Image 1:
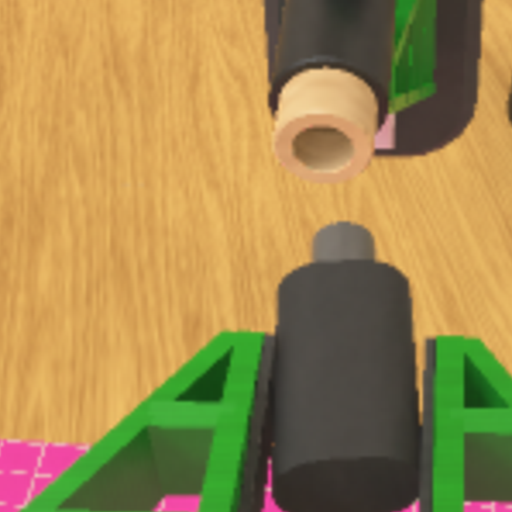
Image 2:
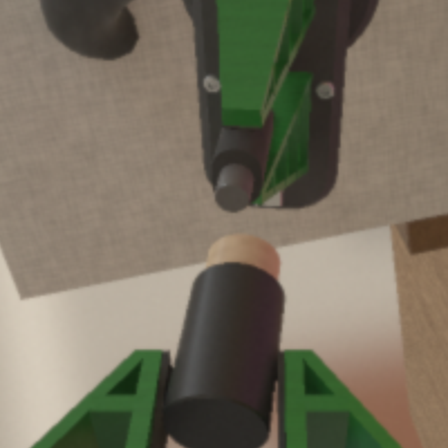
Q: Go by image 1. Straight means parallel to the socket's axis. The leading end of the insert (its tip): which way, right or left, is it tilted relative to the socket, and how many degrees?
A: Left, 5°
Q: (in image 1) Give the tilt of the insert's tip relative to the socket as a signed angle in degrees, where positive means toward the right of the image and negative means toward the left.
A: -5°
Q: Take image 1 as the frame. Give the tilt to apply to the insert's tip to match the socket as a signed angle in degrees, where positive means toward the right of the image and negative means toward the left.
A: +5°
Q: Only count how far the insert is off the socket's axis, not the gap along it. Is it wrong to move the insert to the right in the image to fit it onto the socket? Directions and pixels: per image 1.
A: Yes
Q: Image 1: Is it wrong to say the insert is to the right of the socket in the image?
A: No
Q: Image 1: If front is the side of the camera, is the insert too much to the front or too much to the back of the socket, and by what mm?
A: Too much to the front, 5.6 mm.
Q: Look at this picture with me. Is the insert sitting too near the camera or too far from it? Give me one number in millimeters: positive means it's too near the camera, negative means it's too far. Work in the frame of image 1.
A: +5.6 mm
